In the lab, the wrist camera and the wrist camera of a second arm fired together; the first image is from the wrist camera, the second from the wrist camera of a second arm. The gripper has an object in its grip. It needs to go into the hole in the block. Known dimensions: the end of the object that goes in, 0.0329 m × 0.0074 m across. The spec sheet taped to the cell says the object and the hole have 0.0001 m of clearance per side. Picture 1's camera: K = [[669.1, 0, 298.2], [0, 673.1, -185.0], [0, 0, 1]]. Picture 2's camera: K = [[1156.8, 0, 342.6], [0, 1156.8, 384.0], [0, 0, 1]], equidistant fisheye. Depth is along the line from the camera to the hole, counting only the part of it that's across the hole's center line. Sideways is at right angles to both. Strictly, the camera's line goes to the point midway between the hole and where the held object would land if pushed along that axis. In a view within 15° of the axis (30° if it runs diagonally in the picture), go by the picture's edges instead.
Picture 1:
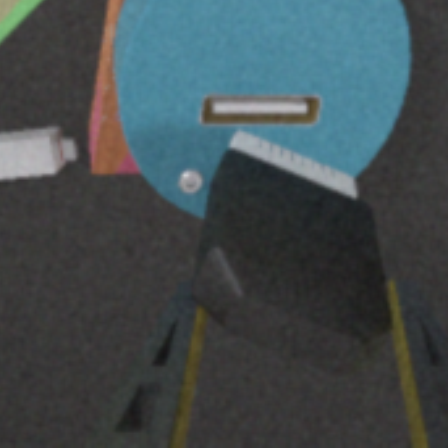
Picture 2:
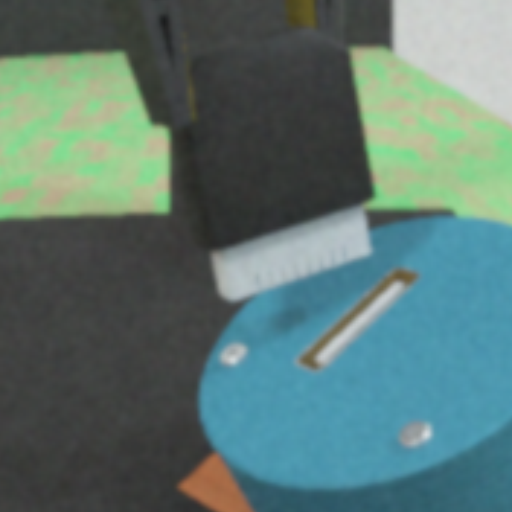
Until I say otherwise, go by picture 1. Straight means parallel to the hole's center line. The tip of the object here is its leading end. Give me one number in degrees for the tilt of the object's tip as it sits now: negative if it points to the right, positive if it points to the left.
-16°

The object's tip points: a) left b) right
b

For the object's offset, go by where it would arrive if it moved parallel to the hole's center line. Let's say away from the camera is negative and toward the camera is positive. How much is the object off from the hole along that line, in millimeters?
-9 mm

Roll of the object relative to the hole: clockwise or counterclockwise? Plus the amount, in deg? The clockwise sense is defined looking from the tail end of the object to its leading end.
14° clockwise

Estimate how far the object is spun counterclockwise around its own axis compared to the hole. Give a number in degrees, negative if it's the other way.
-14

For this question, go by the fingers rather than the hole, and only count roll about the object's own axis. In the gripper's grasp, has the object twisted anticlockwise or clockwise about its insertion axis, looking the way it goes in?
Clockwise

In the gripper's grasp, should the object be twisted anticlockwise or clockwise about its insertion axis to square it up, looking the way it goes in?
Anticlockwise
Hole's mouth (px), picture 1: [262, 109]
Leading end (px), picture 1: [290, 166]
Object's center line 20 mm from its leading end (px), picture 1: [291, 221]
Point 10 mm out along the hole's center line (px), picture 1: [272, 128]
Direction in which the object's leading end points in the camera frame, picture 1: [-0.02, -0.09, 1.00]
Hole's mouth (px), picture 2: [359, 317]
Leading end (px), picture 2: [296, 273]
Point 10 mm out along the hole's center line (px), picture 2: [343, 281]
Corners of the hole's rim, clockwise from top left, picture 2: [294, 362], [396, 267], [421, 274], [318, 372]
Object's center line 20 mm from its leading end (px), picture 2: [278, 182]
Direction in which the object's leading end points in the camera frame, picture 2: [0.17, 0.89, 0.43]
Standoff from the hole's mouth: 14 mm
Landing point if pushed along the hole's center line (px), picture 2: [320, 323]
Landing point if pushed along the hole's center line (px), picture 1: [275, 136]
